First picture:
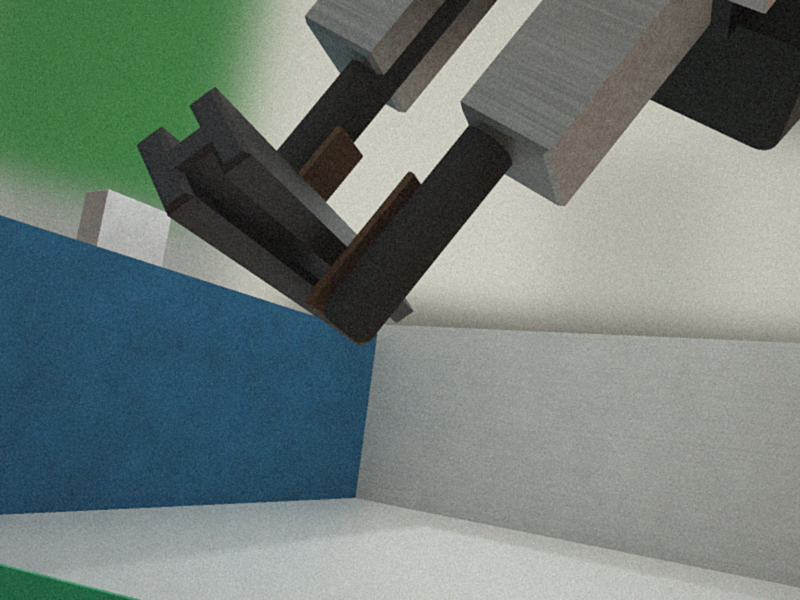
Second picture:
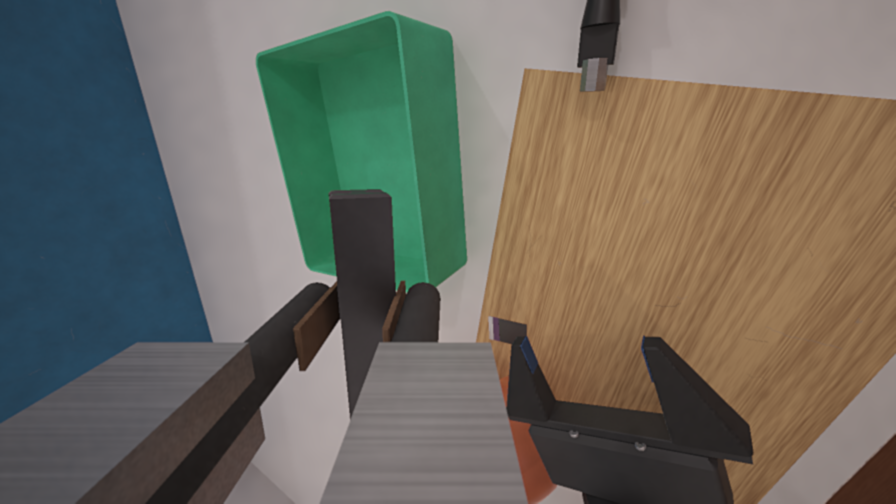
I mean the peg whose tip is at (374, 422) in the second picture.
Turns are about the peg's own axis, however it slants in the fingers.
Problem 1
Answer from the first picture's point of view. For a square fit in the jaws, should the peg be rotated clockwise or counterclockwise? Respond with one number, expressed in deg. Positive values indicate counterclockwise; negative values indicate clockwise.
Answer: 19
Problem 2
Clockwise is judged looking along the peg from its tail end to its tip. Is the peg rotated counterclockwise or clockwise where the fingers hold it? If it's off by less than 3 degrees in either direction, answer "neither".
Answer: Counterclockwise
